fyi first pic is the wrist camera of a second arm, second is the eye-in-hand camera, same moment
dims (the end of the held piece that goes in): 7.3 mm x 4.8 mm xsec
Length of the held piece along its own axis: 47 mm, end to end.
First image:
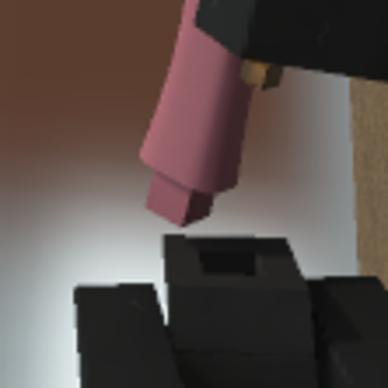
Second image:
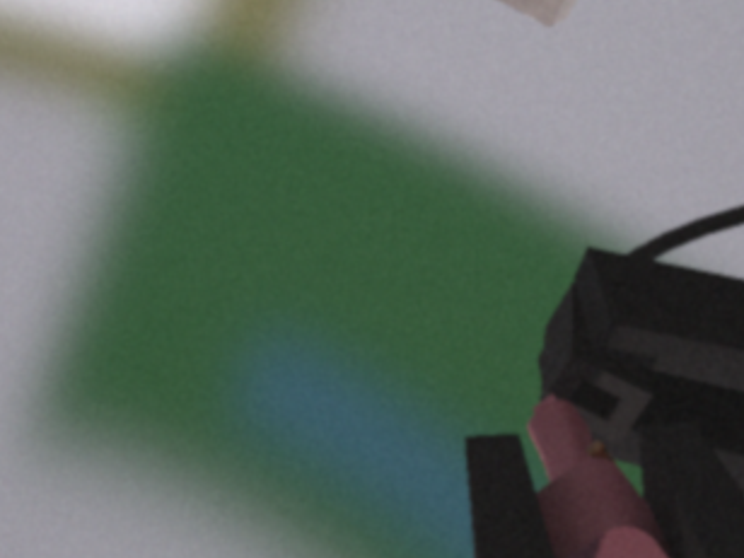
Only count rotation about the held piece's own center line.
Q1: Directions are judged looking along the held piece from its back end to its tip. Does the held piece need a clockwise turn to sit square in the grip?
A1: Yes
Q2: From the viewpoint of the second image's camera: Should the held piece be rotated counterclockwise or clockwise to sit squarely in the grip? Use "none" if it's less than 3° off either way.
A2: Clockwise
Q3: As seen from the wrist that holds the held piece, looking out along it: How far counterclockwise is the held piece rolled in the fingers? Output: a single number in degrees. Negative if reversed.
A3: 32
